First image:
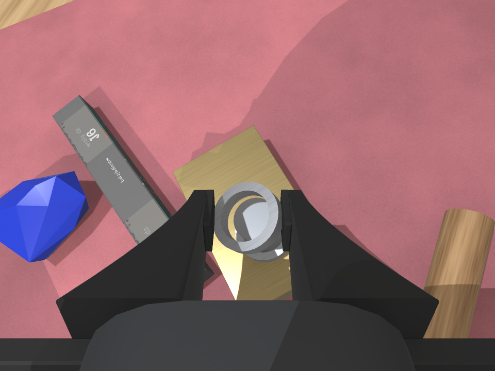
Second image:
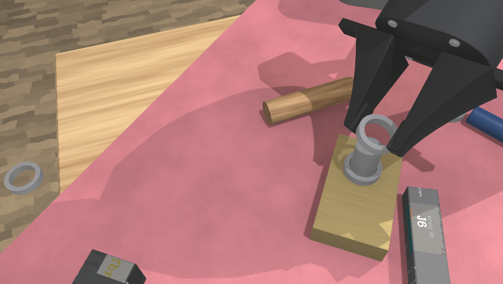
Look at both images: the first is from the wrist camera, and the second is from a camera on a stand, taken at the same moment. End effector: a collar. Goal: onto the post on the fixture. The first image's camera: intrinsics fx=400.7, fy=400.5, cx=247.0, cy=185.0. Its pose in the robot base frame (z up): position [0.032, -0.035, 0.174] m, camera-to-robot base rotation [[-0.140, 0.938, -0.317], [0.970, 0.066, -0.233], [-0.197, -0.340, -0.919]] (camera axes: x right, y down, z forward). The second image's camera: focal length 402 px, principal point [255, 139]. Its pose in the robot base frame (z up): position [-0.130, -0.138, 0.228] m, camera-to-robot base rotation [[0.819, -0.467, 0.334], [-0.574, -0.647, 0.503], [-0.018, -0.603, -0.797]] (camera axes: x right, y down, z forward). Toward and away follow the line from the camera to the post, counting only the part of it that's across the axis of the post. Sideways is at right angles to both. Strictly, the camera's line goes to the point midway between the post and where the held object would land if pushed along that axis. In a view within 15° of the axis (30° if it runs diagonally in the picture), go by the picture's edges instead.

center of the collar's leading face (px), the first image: [250, 219]
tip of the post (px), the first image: [255, 218]
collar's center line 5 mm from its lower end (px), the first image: [244, 215]
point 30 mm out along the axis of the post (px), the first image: [236, 190]
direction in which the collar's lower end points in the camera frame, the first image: [0.39, 0.33, 0.86]
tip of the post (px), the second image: [369, 147]
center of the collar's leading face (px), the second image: [375, 136]
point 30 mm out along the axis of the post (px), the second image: [381, 113]
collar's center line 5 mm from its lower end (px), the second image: [379, 132]
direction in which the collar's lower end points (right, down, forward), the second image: [-0.12, 0.47, 0.88]
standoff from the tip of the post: 8.3 mm
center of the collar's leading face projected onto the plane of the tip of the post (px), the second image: [372, 145]
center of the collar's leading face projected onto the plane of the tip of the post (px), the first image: [255, 226]

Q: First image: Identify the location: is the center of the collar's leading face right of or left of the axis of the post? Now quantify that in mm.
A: 0.0 mm

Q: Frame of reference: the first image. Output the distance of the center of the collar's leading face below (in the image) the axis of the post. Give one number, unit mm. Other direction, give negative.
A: 2.6

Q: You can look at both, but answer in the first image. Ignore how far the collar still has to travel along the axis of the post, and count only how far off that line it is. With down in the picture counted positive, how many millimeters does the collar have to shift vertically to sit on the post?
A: -2.6 mm

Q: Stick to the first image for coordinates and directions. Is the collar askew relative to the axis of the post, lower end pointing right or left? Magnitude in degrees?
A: 12 degrees right

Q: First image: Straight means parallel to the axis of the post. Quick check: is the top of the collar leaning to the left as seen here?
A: Yes.

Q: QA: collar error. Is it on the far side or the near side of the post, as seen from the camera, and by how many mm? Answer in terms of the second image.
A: Far side, 2.5 mm

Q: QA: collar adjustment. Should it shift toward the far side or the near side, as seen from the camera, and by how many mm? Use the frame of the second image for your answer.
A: Near side, 2.5 mm
